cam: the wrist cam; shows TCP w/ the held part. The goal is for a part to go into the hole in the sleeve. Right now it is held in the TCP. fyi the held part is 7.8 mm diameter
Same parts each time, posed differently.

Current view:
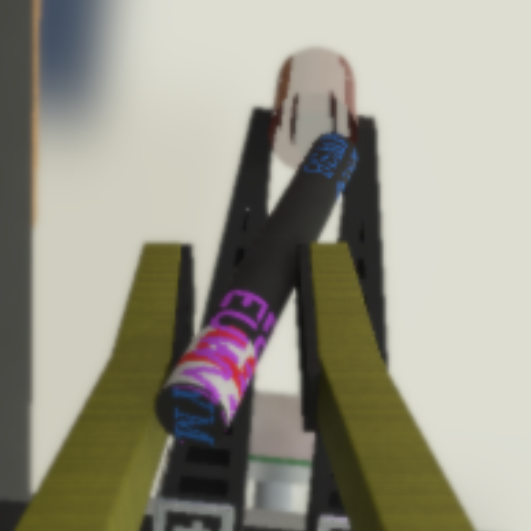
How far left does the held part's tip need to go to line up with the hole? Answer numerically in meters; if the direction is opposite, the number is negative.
0.0036

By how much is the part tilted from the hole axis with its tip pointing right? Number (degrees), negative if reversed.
13

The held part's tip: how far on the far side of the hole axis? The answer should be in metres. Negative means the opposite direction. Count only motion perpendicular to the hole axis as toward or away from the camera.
0.0013

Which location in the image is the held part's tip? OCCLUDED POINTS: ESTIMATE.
(333, 154)

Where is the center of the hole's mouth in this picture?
(312, 134)

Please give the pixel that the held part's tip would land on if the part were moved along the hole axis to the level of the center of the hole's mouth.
(334, 142)

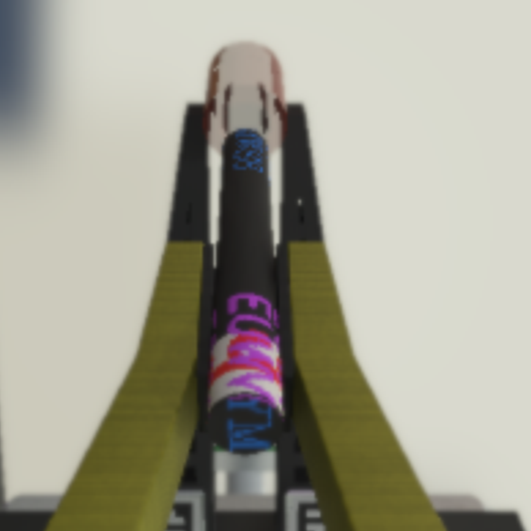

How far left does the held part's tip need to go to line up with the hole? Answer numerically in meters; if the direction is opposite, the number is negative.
0.0000

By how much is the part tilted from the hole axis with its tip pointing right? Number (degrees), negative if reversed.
0

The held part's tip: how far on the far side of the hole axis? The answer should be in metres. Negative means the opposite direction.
0.0000

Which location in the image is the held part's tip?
(245, 149)

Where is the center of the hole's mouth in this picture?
(245, 124)

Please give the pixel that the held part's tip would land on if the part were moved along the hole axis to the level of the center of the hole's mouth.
(245, 124)

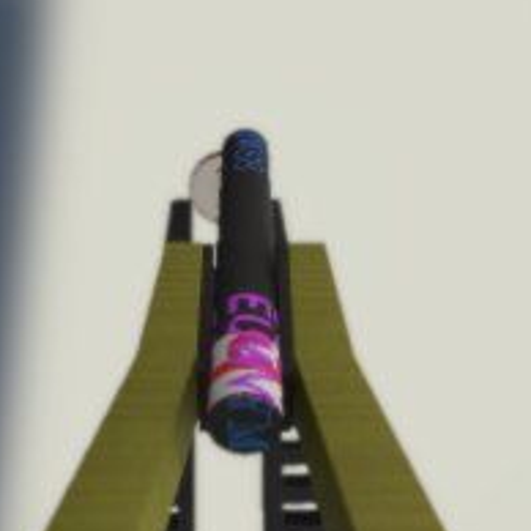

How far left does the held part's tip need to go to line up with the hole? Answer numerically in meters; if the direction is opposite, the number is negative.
0.0023

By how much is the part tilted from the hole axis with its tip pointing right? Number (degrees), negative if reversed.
2

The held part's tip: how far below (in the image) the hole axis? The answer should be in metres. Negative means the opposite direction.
-0.0058

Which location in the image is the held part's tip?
(245, 149)

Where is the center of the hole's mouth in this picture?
(226, 187)

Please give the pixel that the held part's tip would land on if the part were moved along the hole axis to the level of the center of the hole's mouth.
(238, 158)

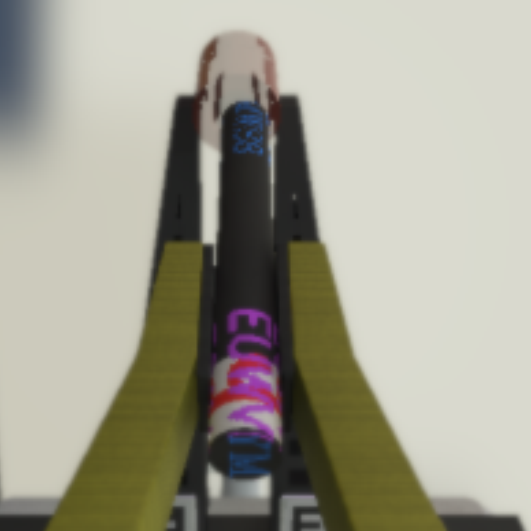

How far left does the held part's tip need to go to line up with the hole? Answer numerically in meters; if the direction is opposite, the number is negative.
0.0014

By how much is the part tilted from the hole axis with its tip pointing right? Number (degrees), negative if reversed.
0

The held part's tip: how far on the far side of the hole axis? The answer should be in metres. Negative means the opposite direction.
-0.0017

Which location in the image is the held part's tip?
(245, 121)

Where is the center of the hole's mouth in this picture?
(236, 115)

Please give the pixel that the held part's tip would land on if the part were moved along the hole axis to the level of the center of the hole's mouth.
(245, 106)

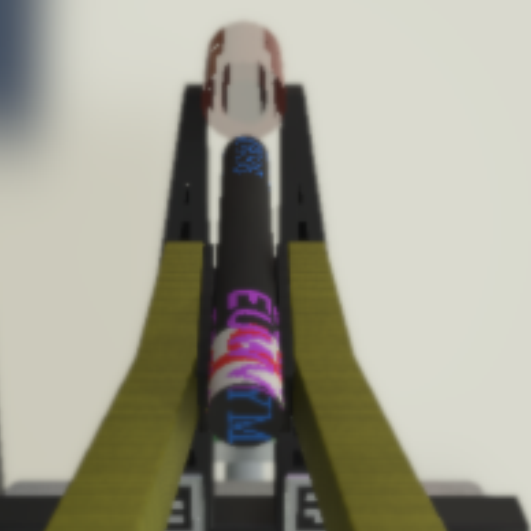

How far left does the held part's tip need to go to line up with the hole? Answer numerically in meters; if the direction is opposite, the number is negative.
0.0003

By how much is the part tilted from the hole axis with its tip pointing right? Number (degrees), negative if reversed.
0

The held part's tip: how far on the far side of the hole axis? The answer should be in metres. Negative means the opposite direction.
0.0050

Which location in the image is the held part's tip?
(245, 157)

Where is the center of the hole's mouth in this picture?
(243, 102)

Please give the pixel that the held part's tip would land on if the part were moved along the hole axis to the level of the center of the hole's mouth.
(245, 128)

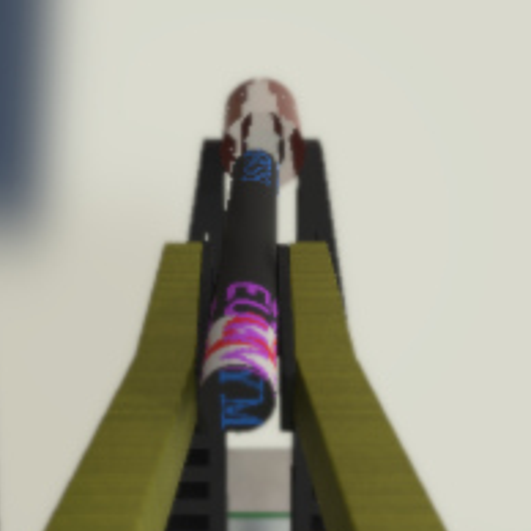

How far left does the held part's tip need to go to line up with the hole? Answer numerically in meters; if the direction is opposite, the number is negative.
-0.0014

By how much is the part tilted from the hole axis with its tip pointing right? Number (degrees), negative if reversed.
2

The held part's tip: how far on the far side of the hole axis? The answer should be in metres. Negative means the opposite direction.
-0.0001

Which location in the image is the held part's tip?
(255, 170)

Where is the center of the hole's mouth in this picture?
(262, 152)

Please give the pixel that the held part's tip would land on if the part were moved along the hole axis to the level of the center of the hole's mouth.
(255, 152)

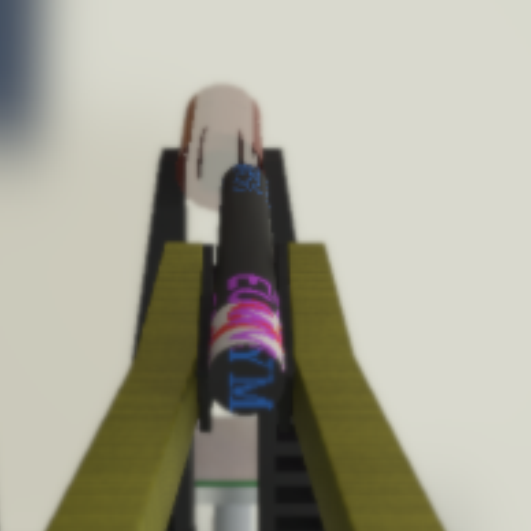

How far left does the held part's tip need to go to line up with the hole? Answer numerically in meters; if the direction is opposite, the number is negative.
0.0042

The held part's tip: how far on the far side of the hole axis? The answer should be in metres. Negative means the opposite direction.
0.0008

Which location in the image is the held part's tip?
(244, 185)

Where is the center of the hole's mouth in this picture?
(219, 173)

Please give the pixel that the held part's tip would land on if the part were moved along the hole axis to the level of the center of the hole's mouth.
(244, 178)
